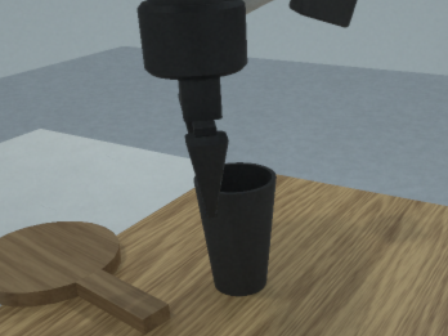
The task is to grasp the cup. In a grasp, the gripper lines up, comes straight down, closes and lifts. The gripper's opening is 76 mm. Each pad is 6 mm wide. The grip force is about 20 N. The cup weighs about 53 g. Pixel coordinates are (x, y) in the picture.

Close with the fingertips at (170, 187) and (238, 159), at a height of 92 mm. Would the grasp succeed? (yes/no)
no
